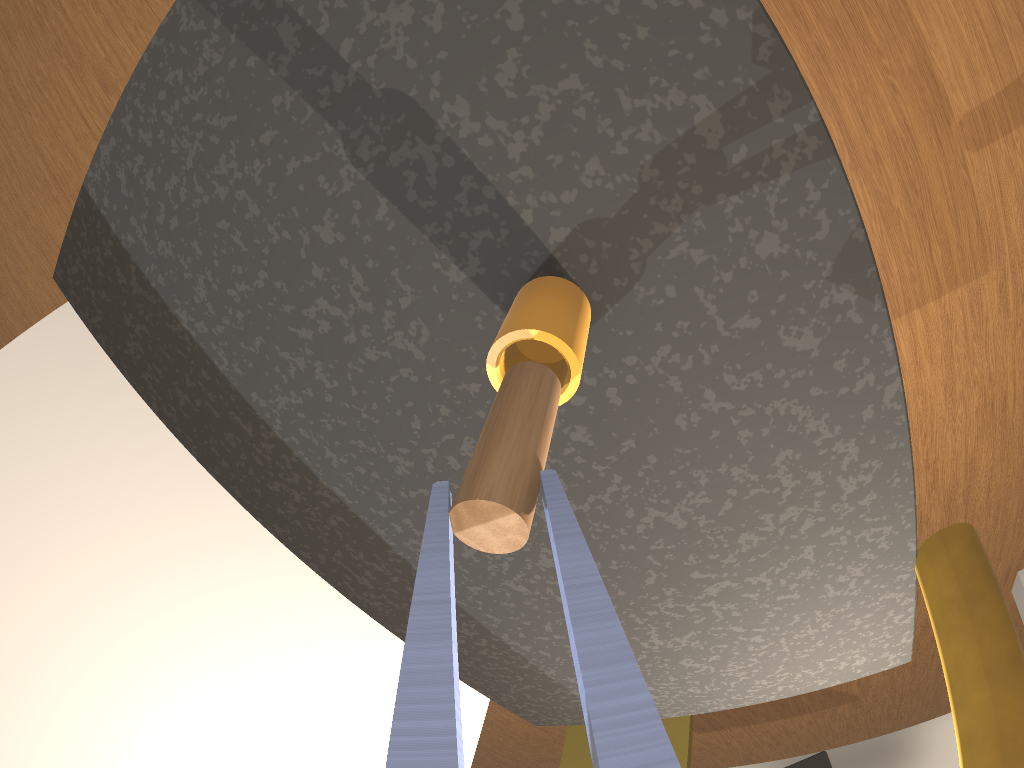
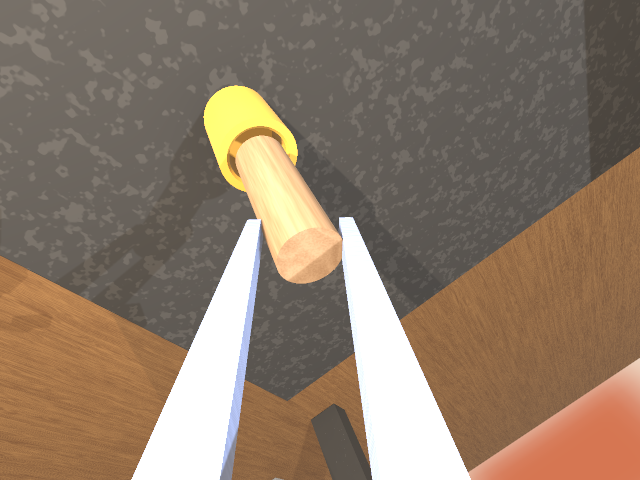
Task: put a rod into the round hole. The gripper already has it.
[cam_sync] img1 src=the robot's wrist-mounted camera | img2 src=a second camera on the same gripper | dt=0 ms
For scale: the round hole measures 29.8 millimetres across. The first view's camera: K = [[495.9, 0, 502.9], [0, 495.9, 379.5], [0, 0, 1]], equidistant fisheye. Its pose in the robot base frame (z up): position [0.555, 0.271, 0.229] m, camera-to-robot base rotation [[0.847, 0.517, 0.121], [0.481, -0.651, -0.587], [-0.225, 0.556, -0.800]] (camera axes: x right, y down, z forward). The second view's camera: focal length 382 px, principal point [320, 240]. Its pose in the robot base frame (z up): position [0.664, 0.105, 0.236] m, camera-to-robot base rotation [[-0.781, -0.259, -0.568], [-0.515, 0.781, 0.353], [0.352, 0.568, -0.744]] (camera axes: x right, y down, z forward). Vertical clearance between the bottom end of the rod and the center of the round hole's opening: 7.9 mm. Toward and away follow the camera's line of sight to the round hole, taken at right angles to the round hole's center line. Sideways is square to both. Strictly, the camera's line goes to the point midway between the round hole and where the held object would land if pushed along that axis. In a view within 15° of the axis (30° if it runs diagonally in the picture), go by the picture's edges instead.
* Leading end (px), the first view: [531, 387]
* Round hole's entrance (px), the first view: [532, 371]
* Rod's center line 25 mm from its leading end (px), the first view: [520, 424]
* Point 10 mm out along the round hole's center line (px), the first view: [528, 385]
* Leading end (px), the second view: [260, 159]
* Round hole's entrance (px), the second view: [259, 157]
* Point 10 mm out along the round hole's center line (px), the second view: [264, 165]
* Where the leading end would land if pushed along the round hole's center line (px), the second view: [257, 153]
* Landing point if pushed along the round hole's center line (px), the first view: [535, 376]

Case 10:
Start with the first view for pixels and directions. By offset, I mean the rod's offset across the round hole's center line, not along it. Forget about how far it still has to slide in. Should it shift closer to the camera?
Yes

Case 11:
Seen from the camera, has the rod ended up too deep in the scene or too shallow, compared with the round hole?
Too deep

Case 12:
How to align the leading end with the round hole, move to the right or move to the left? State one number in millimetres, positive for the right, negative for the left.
-1.5

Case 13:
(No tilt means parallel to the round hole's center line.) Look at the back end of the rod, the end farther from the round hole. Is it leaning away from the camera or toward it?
Toward it

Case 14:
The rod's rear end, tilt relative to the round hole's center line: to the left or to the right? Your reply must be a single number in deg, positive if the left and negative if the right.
0

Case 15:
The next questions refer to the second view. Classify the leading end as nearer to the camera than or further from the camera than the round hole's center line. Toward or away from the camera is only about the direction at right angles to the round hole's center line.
Nearer

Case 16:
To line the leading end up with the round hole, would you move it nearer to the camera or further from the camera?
Further
